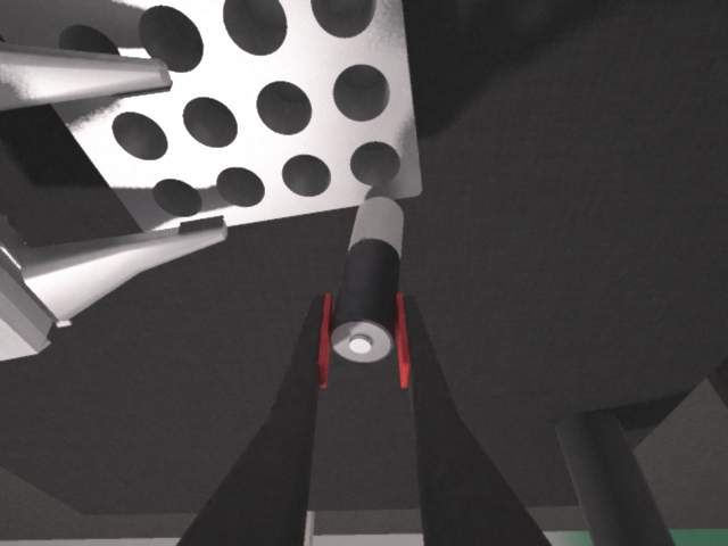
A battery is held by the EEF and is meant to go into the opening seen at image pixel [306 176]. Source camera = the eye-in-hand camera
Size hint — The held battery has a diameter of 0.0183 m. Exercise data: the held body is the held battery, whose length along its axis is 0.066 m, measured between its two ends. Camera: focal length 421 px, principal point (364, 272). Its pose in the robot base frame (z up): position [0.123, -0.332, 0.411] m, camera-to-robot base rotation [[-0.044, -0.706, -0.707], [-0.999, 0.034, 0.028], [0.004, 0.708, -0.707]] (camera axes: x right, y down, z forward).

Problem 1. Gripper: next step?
Swing the battery's rear end 7.1 degrees right and 4.9 degrees away from the camera, pivoting on its tip. Move the battery 29.2 mm left and 11.8 mm towards the camera. Then slide it straight in.
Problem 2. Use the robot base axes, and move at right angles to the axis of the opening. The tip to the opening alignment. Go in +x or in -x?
+x
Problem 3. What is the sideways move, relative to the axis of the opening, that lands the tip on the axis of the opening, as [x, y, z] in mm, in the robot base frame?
[15.2, 27.6, 0.0]
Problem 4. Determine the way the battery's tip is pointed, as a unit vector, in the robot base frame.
[-0.10, -0.11, -0.99]
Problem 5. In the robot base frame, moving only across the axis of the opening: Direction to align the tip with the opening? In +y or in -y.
+y
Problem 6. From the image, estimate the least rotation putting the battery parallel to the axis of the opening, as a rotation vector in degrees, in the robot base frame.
[6, -6, 0]
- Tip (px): (380, 216)
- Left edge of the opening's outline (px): (281, 174)
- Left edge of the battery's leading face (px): (357, 214)
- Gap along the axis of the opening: 7.1 mm
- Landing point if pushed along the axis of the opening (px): (379, 206)
